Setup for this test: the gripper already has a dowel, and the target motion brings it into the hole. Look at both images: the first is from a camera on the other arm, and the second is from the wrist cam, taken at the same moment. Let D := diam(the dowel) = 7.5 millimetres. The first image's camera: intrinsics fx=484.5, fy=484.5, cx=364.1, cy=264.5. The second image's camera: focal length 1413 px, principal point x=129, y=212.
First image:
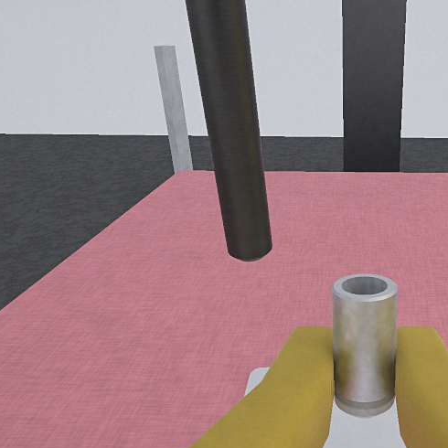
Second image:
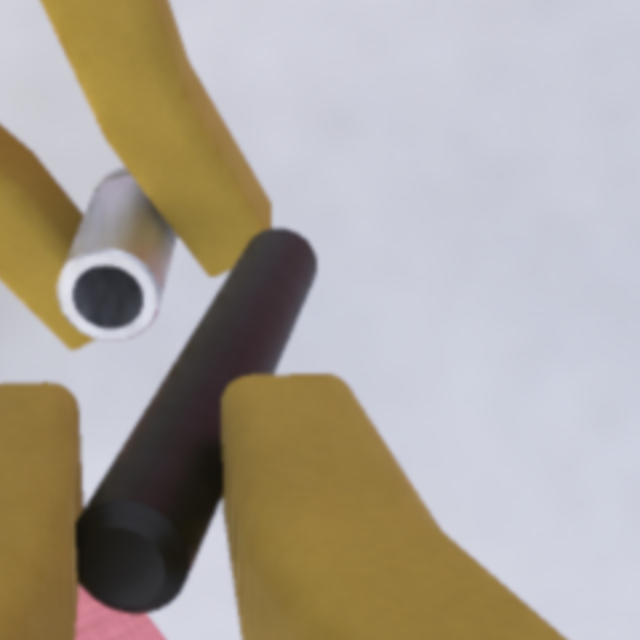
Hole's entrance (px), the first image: x=364, y=285
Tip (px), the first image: x=251, y=253
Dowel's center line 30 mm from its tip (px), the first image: x=225, y=68
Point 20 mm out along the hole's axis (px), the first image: x=364, y=165
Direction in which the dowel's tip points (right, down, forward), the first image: [-0.01, 0.84, 0.54]
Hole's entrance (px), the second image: x=108, y=297
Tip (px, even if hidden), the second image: x=281, y=260
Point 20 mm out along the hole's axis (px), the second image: x=74, y=399
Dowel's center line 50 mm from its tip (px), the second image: x=167, y=481
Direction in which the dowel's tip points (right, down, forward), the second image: [0.25, -0.26, 0.93]
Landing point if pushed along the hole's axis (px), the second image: x=283, y=241
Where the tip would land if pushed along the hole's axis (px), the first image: x=253, y=277
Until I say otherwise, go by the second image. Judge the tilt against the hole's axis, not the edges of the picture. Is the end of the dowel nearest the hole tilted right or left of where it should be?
right
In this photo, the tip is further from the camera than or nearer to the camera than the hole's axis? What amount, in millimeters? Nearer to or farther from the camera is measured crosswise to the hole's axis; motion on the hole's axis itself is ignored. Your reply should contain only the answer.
Nearer, 10.8 mm
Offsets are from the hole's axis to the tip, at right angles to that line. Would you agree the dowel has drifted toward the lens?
Yes
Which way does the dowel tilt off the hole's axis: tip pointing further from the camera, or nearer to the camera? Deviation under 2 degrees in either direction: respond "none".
Further
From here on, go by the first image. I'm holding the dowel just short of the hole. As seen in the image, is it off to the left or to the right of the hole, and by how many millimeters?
To the left, 18.9 mm
